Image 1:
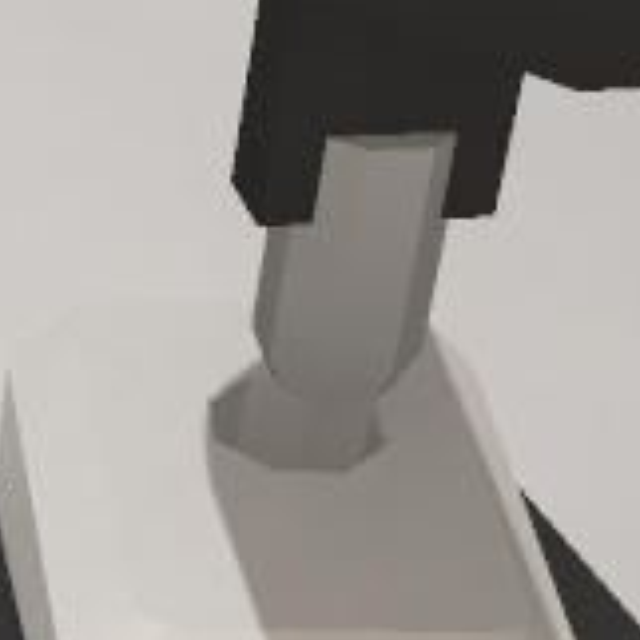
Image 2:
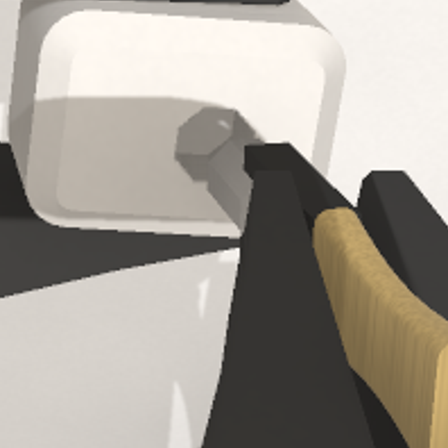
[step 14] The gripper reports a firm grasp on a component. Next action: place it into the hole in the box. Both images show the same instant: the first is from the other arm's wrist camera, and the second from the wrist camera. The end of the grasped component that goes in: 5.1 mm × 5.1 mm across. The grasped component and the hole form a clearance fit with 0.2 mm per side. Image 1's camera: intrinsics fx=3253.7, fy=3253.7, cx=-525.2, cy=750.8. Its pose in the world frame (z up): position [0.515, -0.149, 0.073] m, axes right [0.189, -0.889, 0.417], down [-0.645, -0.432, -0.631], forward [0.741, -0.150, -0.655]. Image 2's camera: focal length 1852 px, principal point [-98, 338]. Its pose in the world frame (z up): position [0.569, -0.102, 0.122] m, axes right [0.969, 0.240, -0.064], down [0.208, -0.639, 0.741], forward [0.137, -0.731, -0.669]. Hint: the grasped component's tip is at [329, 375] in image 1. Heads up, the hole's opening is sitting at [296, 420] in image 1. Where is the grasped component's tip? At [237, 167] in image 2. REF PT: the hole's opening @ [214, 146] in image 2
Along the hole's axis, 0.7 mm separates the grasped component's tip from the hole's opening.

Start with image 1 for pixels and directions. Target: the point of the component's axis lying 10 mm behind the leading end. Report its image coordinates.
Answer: [379, 96]

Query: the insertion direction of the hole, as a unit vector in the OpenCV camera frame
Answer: [0.00, 0.75, 0.66]

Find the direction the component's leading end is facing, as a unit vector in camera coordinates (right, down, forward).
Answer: [0.00, 0.80, 0.60]

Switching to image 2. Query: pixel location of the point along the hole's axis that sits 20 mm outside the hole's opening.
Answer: [279, 246]

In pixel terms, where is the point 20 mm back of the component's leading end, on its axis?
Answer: [329, 271]

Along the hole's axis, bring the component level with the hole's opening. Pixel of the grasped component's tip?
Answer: [235, 164]

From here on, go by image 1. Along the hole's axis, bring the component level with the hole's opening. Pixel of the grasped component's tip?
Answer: [326, 391]

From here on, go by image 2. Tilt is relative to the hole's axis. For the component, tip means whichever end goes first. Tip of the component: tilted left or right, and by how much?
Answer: Left by 4°

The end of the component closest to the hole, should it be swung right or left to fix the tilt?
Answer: It should be swung right.

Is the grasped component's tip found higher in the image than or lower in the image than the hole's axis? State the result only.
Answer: Lower

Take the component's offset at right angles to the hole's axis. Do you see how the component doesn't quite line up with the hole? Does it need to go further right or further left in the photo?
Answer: It needs to go further left.

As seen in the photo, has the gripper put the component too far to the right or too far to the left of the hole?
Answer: It has put it too far to the right.

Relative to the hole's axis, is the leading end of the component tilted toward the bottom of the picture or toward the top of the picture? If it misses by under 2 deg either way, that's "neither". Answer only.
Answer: neither

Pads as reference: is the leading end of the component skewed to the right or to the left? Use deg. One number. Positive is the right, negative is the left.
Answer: -7

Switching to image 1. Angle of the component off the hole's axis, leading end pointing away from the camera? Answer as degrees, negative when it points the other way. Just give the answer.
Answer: -4

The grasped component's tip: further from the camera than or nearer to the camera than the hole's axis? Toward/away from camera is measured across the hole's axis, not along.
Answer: Further

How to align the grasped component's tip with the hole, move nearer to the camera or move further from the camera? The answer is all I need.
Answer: Nearer

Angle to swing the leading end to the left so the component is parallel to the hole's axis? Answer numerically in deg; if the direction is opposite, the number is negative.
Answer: +1
